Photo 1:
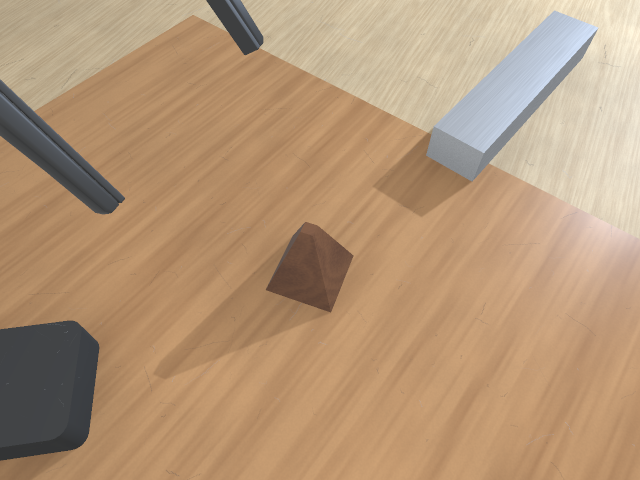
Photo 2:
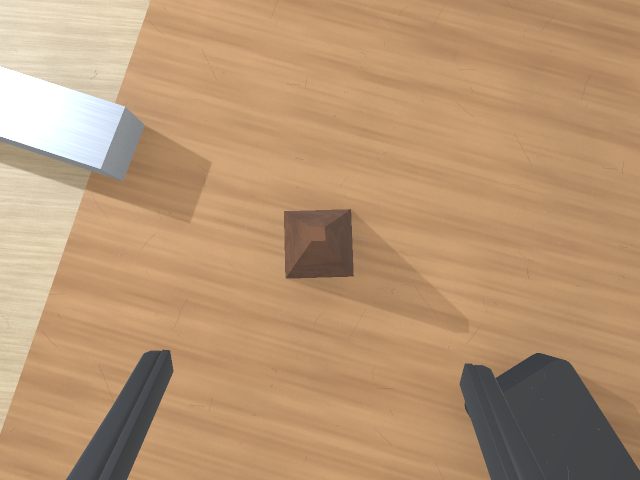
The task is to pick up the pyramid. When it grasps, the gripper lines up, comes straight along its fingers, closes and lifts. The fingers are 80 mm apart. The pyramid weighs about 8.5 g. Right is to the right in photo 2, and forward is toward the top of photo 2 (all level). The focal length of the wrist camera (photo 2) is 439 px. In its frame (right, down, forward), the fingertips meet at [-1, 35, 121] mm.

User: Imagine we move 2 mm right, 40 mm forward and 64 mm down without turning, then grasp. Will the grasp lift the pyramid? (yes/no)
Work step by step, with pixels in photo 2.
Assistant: Open fingertips: [231, 242] and [416, 250]
Their height above the table: 15 mm
Way in: clear.
The fingers overlap it by 12 mm from their tips.
Width at the pads: 22 mm
Once gripped, the pads press on it about 20° from head-on.
Weight: about 8.5 g
Center of mass: [318, 241]
The pads can hold that.
Answer: yes
